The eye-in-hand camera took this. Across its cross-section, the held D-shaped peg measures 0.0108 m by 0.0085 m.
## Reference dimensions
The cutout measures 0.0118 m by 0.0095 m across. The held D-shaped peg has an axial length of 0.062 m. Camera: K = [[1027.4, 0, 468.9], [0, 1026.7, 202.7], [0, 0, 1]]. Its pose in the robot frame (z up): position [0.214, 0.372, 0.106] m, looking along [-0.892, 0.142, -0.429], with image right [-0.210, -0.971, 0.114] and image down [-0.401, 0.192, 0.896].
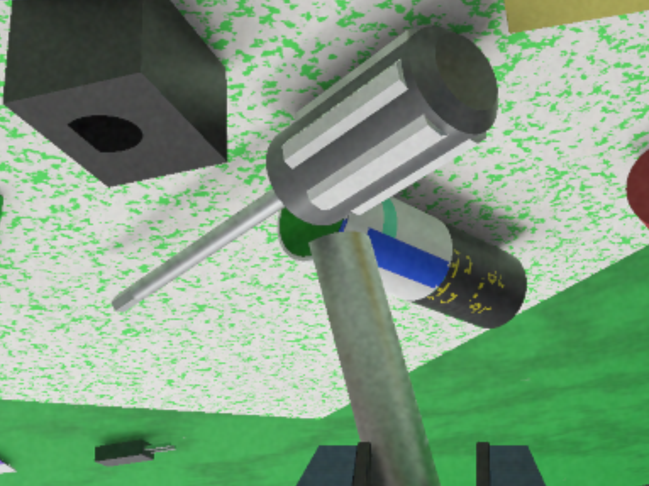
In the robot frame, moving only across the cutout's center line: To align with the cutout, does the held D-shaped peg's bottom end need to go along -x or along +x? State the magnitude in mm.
1.7 mm +x
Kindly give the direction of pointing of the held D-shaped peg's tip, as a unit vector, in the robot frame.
[0.05, 0.17, -0.98]
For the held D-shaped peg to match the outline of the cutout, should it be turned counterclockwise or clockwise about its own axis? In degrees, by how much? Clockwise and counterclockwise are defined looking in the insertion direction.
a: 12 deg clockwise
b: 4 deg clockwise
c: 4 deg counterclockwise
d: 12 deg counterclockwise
d
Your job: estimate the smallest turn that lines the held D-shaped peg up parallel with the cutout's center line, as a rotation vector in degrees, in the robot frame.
[-10, 3, 0]
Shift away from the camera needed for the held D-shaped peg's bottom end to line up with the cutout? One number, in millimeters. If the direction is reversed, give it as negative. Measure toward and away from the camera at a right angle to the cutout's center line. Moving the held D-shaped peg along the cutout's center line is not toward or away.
13.4
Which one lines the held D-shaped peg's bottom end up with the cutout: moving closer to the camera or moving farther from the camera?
Farther
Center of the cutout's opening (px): x=104, y=134
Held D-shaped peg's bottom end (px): x=333, y=249
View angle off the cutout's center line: 60 deg
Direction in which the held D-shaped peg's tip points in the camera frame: [-0.29, -0.87, 0.40]
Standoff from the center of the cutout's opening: 26.5 mm
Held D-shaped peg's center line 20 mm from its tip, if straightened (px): x=342, y=383
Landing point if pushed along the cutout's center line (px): x=323, y=92
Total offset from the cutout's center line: 36.1 mm
